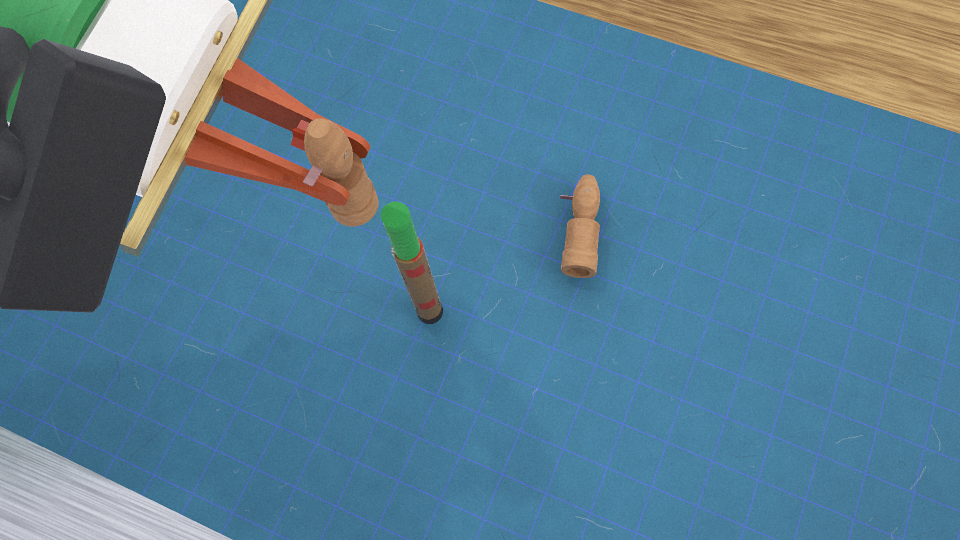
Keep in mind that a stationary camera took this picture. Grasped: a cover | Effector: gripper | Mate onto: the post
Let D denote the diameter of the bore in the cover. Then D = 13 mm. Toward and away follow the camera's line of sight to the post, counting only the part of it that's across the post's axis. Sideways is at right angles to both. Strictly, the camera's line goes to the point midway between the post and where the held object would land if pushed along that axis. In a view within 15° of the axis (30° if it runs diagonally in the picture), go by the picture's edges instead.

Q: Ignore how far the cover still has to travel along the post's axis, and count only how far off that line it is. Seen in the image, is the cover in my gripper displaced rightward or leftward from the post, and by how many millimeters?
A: Leftward, 14.1 mm
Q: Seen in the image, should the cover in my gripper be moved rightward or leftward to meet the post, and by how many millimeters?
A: Rightward, 14.1 mm
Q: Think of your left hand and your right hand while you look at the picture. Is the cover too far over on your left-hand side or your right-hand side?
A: It's too far over on the left-hand side.
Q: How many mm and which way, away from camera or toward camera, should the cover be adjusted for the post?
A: 11.4 mm toward the camera.
